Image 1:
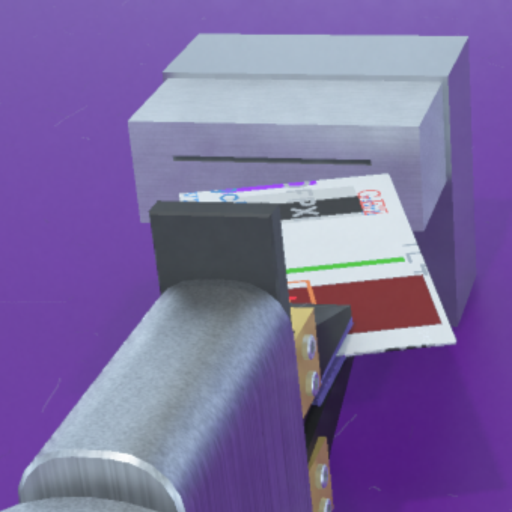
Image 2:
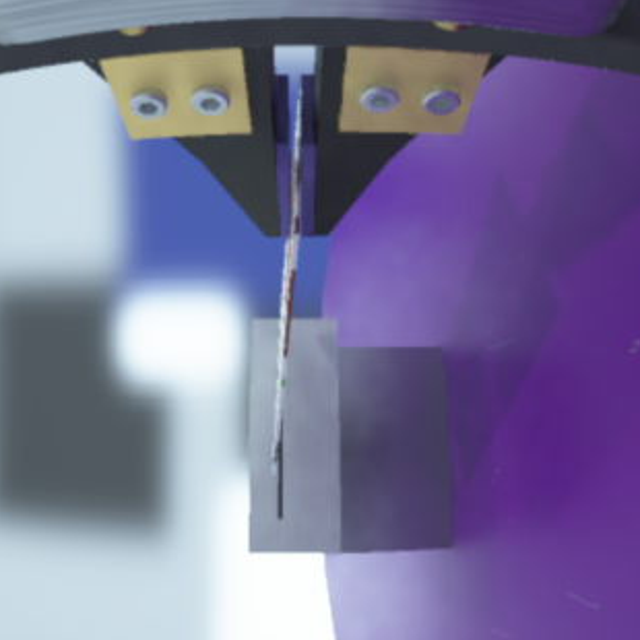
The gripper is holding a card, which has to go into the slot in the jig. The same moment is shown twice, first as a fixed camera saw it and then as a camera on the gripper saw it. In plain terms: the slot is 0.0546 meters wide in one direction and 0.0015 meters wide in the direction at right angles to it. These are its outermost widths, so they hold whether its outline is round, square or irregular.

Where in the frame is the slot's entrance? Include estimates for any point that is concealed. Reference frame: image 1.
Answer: (271, 160)
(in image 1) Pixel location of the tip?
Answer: (284, 184)
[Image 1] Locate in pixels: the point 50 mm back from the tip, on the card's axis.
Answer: (310, 277)
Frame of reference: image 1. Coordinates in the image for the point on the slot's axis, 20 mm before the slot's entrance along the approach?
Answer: (251, 188)
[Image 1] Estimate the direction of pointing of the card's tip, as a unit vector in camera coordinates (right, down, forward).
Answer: [-0.18, -0.52, 0.84]
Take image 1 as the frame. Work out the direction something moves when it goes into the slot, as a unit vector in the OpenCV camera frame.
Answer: [0.19, -0.47, 0.86]
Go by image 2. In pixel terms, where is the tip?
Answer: (277, 398)
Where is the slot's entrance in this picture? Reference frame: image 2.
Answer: (280, 435)
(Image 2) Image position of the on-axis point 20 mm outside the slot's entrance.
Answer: (278, 424)
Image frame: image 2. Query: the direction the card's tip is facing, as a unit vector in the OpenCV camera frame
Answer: [-0.09, 0.65, 0.76]
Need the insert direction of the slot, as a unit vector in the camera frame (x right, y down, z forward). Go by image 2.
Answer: [-0.01, 0.34, 0.94]
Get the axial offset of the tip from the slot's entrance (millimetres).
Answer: 18 mm
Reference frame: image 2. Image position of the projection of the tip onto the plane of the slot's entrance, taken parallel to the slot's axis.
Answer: (279, 410)
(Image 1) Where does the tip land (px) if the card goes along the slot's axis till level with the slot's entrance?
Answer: (301, 159)
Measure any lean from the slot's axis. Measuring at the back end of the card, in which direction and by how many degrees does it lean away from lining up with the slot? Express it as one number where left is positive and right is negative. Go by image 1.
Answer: -21.1°
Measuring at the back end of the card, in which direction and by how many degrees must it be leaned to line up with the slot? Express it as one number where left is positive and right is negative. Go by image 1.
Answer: +21.1°
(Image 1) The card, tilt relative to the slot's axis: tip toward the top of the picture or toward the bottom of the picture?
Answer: up
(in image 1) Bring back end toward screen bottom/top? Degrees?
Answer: Toward screen top, 3.5°
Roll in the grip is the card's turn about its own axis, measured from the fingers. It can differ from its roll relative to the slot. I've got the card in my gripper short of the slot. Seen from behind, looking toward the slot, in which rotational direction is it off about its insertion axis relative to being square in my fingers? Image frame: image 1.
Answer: Clockwise
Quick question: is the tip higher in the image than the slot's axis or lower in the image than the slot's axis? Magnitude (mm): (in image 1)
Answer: higher, 1 mm
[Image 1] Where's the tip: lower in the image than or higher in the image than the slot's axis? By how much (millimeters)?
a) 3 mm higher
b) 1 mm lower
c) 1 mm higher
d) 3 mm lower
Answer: c
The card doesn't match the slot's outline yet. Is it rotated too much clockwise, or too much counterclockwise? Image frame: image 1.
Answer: It's rotated too much clockwise.
